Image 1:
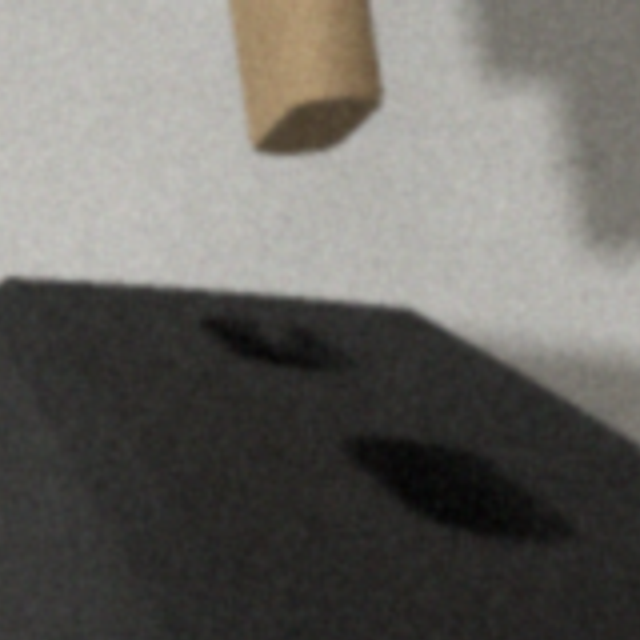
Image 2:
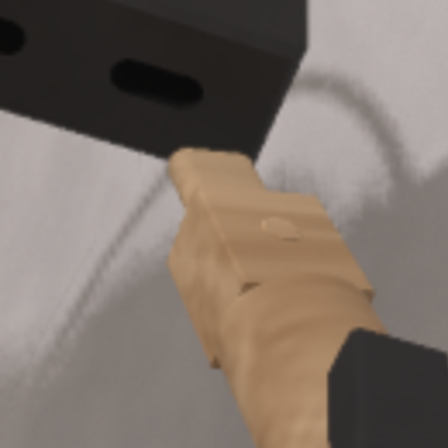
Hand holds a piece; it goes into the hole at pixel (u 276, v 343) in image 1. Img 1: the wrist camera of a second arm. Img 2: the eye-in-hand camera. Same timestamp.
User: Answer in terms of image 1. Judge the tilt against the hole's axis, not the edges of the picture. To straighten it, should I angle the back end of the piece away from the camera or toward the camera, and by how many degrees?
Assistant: Toward the camera, 17 degrees

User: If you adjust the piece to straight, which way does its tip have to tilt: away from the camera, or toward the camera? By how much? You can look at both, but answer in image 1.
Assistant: Away from the camera, 17 degrees

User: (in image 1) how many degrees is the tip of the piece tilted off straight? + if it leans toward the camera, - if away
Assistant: +17°

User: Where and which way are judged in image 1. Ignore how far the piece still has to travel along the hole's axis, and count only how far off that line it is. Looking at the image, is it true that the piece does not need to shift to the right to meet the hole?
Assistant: Yes

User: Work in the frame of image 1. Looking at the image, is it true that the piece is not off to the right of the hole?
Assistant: No

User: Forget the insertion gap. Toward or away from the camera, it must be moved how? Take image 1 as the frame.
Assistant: Toward the camera

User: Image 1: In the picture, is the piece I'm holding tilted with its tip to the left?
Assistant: No

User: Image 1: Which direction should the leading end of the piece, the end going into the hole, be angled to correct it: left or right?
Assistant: left

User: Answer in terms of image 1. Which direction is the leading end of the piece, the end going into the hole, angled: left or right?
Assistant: right
